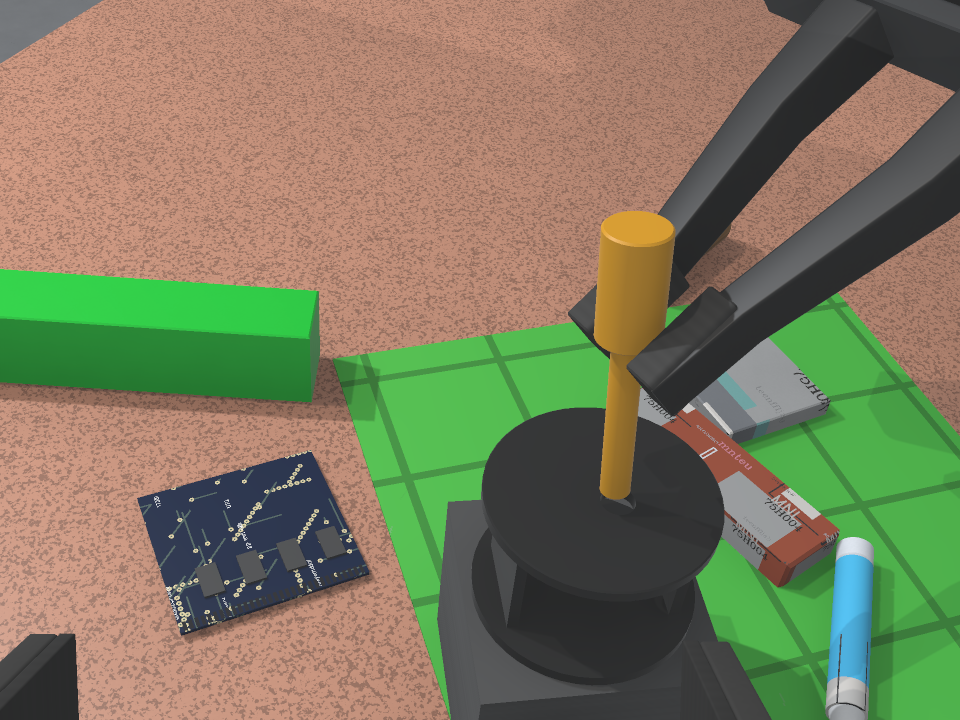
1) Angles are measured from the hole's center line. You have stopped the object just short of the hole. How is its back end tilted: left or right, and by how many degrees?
Left, 6°

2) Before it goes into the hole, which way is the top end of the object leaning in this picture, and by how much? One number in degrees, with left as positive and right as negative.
6°

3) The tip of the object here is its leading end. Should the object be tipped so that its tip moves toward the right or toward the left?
Its tip should move toward the left.

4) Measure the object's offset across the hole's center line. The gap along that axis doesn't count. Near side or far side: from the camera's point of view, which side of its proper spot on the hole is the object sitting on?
Near side

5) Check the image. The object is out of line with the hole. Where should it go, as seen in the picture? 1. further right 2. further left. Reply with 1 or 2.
1

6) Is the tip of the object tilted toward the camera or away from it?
toward
